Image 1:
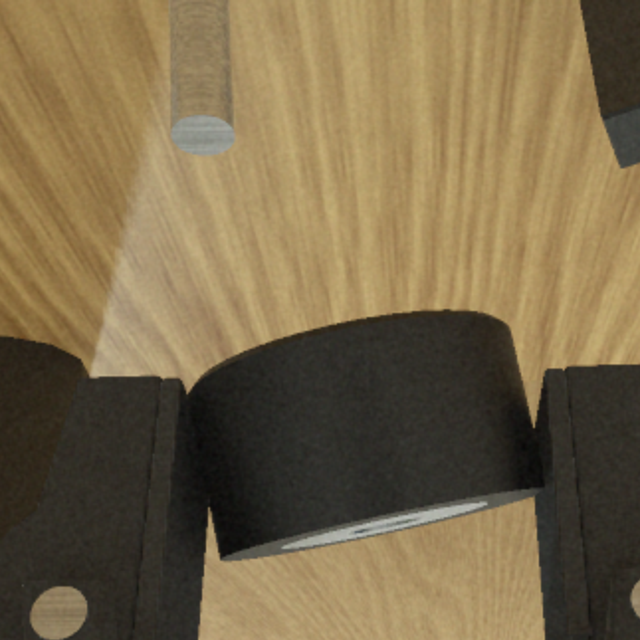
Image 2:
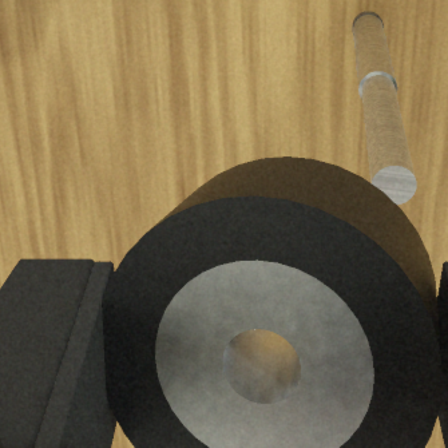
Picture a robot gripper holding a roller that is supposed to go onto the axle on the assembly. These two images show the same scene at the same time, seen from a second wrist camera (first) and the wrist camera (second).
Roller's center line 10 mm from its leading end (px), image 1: [370, 458]
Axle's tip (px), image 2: [393, 185]
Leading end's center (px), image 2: [292, 292]
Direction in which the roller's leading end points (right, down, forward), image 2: [0.19, -0.18, 0.97]
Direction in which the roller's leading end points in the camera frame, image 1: [-0.21, -0.97, 0.10]
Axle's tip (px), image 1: [203, 135]
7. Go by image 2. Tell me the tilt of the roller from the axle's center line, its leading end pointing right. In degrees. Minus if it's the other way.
+6
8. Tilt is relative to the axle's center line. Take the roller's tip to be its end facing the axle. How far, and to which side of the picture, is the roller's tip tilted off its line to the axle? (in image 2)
6° to the right
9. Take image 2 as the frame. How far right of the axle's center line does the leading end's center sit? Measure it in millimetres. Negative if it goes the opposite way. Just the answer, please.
-13.8
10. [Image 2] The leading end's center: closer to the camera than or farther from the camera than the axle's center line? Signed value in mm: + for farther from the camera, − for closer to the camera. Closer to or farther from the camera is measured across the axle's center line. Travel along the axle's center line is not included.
-1.7
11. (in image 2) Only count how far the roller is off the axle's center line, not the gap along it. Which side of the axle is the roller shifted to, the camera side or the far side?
The camera side, 1.7 mm.
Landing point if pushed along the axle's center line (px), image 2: [302, 178]
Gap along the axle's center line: 28.2 mm
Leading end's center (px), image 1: [349, 361]
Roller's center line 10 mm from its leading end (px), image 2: [275, 332]
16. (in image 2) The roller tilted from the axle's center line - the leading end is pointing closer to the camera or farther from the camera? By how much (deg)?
14° farther
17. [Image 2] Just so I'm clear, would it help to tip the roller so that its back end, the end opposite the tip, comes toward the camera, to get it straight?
No
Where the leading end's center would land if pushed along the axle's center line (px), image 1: [331, 128]
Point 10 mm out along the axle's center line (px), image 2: [399, 220]
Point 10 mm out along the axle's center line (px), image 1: [205, 214]
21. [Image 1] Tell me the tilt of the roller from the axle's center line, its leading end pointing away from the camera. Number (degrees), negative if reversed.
-12
